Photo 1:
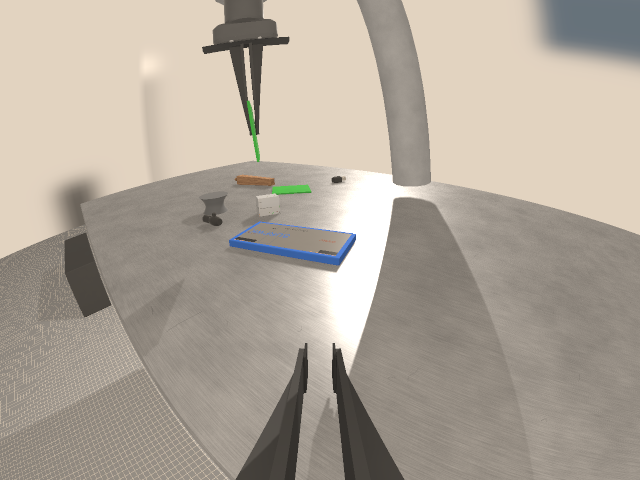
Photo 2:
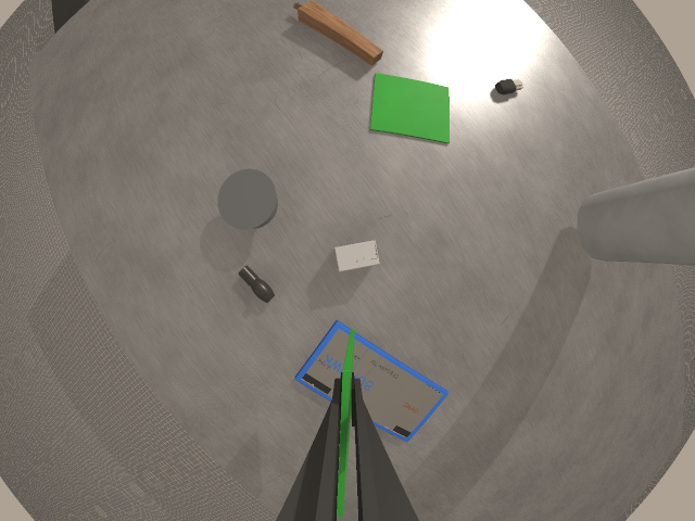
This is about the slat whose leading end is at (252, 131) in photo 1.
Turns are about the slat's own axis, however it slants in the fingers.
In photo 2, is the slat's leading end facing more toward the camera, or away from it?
Away

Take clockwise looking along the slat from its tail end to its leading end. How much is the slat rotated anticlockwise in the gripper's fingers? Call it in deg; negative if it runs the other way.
-2.9
